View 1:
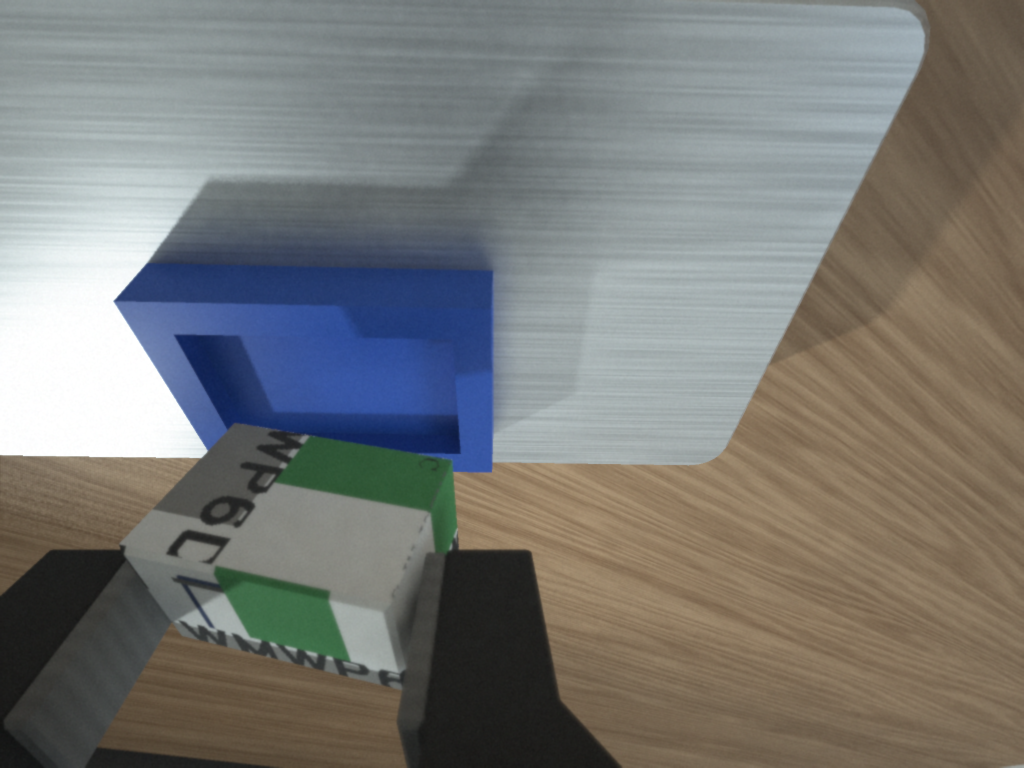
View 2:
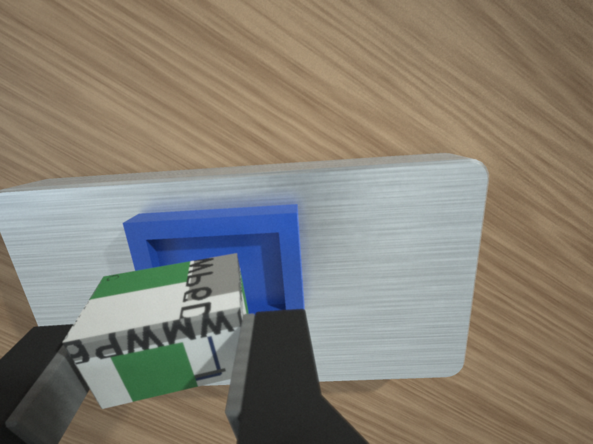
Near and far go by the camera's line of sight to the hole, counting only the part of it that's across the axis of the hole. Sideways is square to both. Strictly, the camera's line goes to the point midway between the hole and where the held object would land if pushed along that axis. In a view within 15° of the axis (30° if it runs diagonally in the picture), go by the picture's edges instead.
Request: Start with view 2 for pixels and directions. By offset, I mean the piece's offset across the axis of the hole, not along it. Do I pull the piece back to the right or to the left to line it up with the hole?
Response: right

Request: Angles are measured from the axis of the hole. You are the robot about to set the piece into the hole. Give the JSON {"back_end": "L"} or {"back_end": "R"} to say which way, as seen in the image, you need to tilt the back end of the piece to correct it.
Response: {"back_end": "L"}

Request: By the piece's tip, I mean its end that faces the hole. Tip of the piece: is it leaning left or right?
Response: Left.

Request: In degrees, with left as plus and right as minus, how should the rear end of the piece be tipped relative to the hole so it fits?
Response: +15°
